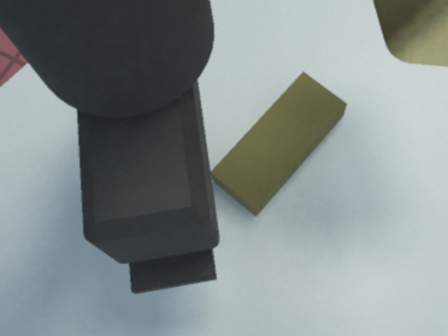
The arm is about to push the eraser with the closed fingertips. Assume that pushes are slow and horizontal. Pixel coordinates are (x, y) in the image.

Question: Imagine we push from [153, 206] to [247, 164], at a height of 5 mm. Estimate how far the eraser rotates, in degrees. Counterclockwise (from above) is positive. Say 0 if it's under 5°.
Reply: 0
